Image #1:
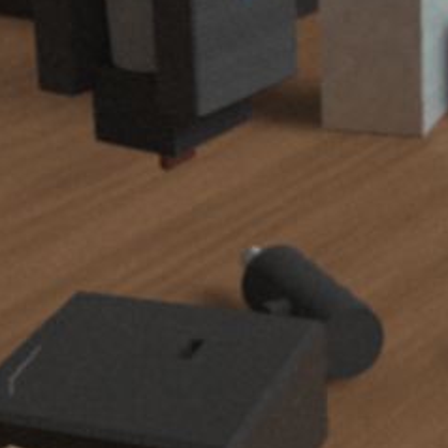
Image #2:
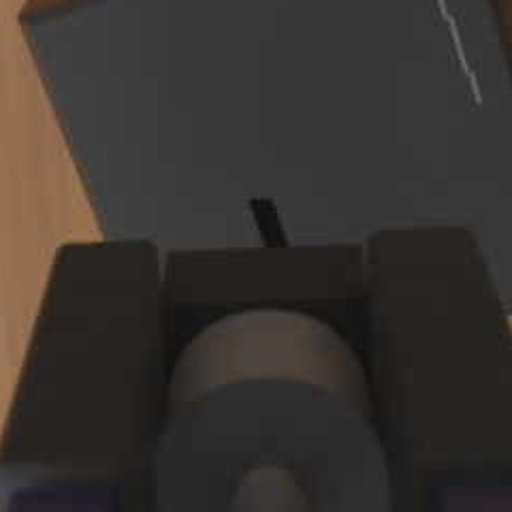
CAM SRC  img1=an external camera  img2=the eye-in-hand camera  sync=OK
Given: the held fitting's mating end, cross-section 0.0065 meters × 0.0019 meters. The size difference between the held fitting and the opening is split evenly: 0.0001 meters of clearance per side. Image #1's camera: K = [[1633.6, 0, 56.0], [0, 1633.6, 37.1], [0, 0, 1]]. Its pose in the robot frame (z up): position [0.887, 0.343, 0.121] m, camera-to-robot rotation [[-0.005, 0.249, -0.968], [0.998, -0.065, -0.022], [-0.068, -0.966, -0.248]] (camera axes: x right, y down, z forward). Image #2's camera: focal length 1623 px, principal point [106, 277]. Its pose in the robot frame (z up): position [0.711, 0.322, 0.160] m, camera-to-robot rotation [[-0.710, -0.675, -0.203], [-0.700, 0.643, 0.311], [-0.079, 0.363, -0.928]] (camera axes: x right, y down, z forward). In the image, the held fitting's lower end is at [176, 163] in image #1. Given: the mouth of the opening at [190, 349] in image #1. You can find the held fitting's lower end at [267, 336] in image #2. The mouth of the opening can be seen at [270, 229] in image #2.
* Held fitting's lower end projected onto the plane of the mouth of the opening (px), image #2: [263, 212]
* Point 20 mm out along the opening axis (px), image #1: [183, 216]
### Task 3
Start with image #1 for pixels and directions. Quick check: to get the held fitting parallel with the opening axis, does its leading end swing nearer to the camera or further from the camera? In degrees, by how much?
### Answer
Nearer, 2°
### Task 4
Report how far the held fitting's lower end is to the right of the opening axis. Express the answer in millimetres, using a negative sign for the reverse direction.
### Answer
-1
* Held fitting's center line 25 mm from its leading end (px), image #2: [269, 489]
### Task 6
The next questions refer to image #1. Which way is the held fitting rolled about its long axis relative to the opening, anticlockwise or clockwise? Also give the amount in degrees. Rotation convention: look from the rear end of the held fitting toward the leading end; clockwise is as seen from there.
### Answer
Clockwise, 16°
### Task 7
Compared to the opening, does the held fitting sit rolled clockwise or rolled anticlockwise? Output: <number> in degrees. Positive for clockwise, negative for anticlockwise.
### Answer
+16
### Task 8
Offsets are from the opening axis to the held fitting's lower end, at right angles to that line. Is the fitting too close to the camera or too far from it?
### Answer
Too close
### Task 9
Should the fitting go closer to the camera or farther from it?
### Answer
Farther
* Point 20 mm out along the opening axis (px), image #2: [274, 313]
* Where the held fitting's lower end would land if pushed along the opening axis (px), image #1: [186, 354]
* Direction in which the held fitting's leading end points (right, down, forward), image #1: [0.08, 0.96, 0.27]
